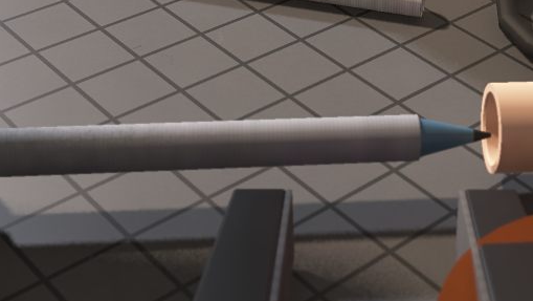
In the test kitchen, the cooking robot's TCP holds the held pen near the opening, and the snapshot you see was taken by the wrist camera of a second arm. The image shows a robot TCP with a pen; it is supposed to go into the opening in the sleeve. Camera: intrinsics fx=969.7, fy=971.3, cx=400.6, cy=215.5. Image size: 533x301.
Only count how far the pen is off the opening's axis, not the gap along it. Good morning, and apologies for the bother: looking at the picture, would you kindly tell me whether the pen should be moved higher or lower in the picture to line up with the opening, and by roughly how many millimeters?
Higher, by 1.0 mm

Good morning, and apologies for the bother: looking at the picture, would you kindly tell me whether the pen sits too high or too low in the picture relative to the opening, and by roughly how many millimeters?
Too low, by 1.0 mm

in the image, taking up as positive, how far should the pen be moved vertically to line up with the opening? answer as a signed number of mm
+1.0 mm
